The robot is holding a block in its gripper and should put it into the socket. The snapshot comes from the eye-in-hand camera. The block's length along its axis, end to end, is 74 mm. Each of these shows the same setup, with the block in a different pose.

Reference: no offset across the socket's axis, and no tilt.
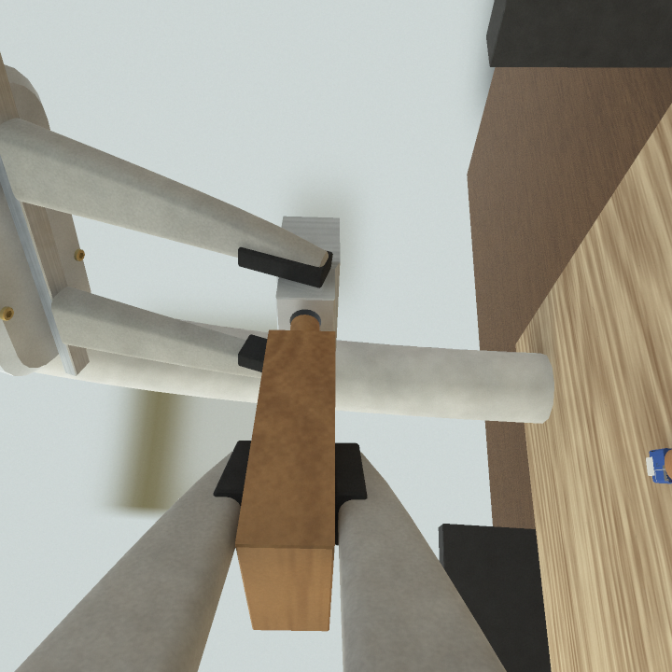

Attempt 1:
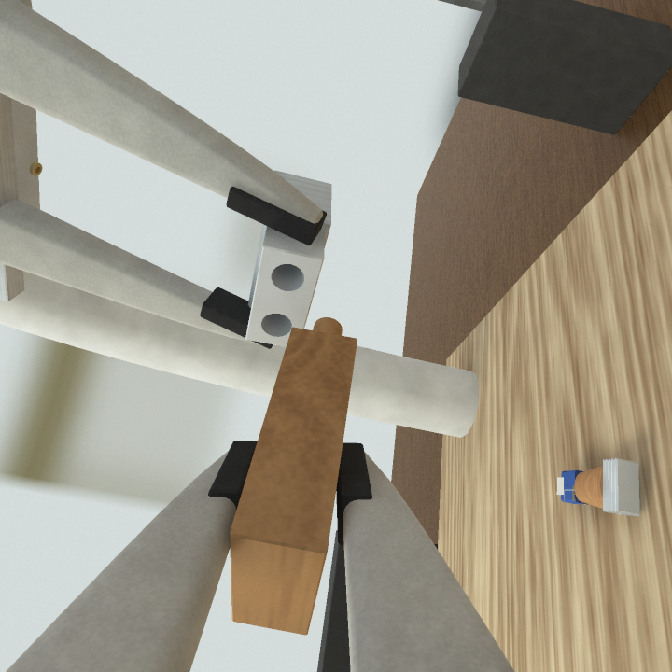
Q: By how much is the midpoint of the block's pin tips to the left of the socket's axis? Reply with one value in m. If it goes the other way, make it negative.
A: -0.014

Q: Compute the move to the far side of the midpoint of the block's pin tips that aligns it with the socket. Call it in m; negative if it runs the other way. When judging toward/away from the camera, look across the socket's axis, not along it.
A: -0.014

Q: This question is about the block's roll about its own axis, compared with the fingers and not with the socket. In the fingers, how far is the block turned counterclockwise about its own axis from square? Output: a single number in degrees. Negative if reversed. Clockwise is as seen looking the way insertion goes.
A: -5

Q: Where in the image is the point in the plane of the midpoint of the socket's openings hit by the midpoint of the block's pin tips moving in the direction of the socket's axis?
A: (325, 340)

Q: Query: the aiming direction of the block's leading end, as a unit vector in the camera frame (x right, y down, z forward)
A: [0.13, -0.64, 0.76]

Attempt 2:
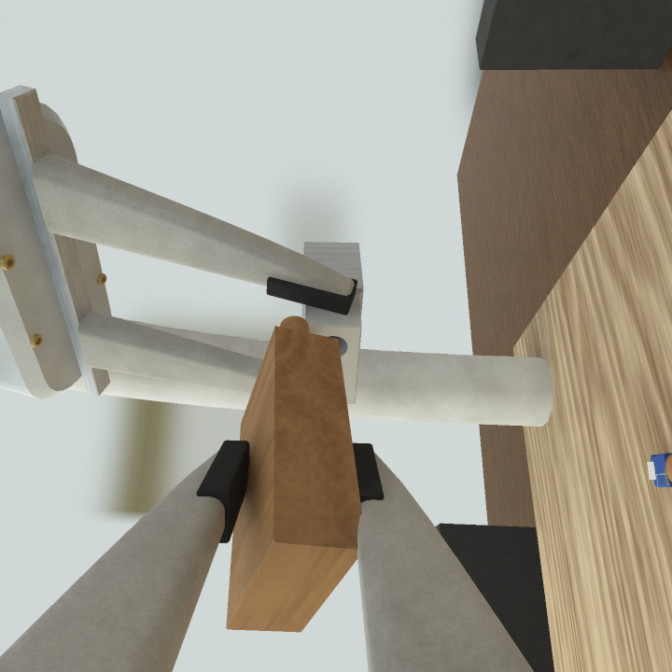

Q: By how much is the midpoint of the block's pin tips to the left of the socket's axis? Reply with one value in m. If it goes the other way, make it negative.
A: +0.015

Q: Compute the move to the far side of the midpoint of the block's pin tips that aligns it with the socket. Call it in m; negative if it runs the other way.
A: +0.009

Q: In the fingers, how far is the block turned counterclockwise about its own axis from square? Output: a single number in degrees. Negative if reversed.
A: -18

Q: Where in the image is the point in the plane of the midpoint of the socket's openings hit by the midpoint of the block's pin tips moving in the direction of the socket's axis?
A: (285, 346)

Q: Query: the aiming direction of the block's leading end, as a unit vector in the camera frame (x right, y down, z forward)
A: [-0.08, -0.65, 0.76]

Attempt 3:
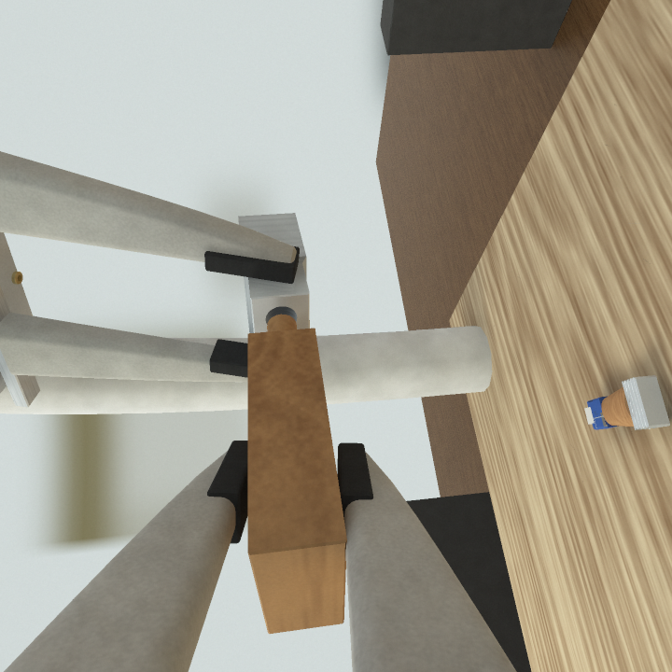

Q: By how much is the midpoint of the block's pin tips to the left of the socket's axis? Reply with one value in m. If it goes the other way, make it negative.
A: 0.000

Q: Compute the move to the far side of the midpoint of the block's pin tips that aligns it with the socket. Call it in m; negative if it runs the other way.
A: 0.000

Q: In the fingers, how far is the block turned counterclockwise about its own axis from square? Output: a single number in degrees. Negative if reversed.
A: +2

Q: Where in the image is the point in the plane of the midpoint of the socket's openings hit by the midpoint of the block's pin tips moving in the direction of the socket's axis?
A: (282, 341)

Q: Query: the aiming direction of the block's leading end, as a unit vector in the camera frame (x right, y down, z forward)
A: [-0.13, -0.66, 0.74]
